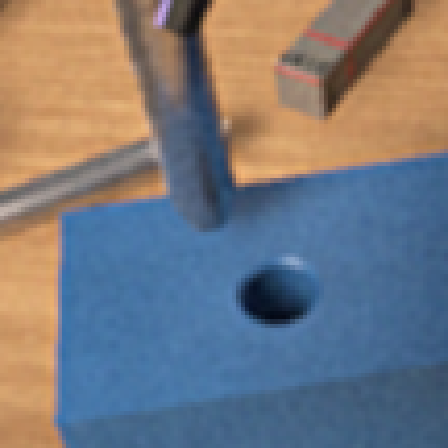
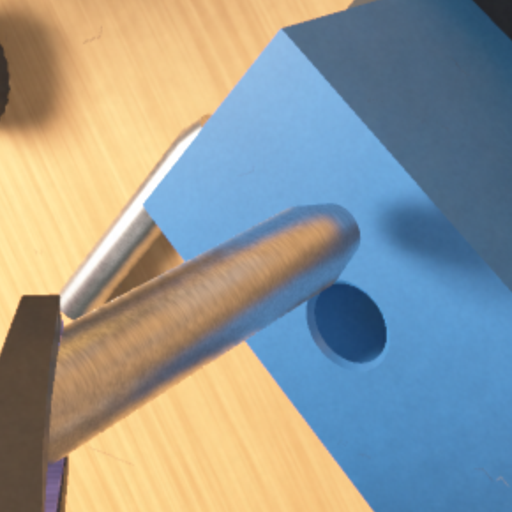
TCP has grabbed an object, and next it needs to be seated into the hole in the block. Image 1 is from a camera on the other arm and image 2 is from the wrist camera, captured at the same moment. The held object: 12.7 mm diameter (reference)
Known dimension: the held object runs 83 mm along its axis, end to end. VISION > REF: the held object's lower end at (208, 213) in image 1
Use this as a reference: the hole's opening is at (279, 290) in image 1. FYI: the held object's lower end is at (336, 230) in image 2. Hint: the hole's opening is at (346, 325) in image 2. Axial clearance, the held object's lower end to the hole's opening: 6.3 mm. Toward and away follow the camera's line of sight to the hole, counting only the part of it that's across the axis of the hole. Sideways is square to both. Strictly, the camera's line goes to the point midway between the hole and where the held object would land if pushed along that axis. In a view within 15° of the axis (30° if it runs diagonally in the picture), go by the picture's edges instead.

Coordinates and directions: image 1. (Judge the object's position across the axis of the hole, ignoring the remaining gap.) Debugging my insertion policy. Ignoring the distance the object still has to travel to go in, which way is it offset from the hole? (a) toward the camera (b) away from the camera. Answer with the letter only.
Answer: b
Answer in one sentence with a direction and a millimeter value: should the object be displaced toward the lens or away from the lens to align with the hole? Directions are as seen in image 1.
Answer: It should be displaced 16.3 mm toward the lens.
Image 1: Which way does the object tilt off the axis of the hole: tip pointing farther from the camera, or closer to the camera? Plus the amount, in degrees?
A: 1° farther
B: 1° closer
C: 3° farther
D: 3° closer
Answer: C
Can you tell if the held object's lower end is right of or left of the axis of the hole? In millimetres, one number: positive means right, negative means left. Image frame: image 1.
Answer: -10.0
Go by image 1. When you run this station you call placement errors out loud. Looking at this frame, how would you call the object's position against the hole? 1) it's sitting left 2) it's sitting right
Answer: 1
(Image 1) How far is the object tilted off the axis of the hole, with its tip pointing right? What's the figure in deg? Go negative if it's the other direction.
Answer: 1
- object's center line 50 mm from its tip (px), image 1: (159, 16)
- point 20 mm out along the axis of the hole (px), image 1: (266, 219)
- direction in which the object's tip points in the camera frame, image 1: [0.09, 0.66, 0.74]
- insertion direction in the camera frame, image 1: [0.09, 0.70, 0.71]
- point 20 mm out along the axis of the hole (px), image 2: (275, 376)
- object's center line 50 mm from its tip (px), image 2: (95, 370)
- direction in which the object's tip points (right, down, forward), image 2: [0.68, -0.22, 0.70]
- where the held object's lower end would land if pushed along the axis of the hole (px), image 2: (357, 217)
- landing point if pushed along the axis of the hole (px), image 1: (213, 235)
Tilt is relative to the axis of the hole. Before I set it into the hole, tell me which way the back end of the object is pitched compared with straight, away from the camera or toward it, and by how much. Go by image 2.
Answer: Away from the camera by 3°
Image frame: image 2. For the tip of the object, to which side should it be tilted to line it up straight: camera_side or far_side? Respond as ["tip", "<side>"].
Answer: ["tip", "far_side"]
